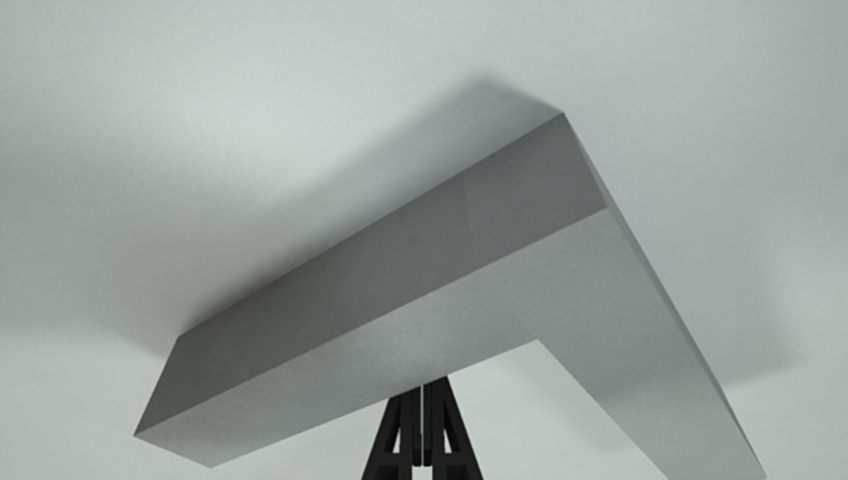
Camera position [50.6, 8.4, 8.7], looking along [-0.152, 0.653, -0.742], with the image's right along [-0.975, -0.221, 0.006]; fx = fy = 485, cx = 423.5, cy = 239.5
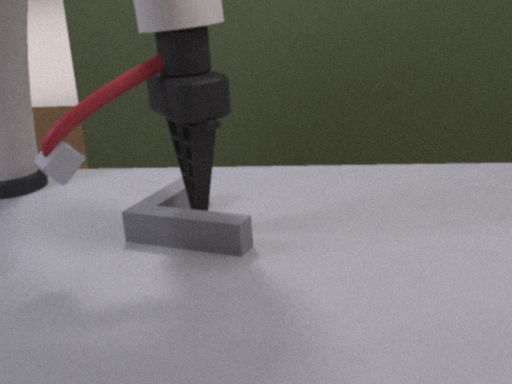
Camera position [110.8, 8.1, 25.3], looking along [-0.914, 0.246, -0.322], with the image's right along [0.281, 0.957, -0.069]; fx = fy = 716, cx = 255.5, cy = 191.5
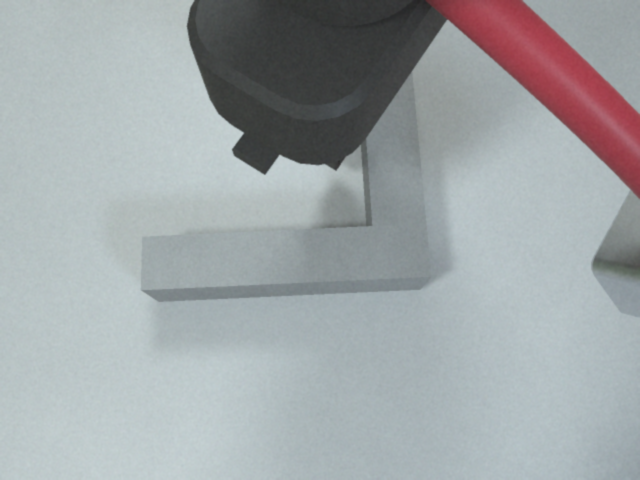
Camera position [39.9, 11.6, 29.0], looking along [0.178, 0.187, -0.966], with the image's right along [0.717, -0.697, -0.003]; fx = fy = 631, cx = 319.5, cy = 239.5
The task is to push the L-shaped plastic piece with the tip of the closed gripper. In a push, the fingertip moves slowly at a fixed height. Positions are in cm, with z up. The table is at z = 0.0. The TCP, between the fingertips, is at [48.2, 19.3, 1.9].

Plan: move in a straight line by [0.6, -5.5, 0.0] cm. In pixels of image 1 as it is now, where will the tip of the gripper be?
[458, 220]

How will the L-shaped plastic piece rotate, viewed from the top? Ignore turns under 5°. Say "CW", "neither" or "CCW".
CW
